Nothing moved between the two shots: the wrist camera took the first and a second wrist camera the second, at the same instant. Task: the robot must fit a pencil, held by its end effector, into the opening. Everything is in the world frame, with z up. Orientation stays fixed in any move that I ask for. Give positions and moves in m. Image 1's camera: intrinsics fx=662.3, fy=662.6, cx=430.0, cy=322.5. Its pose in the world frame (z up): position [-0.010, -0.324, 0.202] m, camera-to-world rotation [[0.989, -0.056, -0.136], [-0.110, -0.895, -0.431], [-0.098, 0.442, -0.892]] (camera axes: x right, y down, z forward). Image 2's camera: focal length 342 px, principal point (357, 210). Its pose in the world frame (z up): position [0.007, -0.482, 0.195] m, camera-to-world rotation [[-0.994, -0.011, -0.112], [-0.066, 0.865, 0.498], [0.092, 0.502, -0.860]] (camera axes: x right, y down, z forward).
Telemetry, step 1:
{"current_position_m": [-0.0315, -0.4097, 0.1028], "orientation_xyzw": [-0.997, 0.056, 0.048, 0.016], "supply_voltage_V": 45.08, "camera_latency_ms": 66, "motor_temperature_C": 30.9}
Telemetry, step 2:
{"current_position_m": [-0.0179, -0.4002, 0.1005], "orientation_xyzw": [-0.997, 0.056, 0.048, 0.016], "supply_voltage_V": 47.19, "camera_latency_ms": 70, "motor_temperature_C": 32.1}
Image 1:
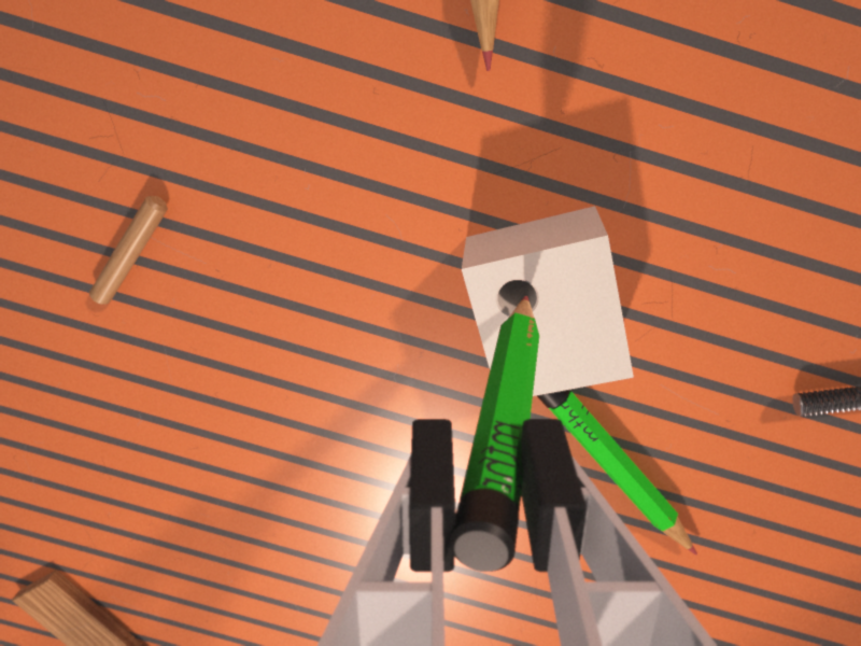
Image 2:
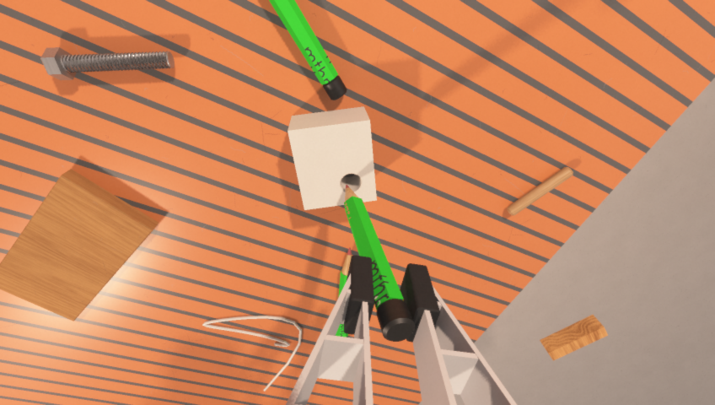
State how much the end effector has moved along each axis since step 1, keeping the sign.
[0.0136, 0.0095, -0.0023]
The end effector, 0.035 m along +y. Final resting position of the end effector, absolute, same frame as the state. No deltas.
[-0.0179, -0.3652, 0.1005]
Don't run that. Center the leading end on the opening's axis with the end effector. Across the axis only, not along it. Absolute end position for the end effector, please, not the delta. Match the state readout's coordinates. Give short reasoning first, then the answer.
Now at [-0.0179, -0.4002, 0.1005]
Move by [-0.0025, -0.0007, 0.0000]
x: -0.0179 - 0.0025 = -0.0204
y: -0.4002 - 0.0007 = -0.4009
z: 0.1005 + 0.0000 = 0.1005
Final answer: [-0.0204, -0.4009, 0.1005]
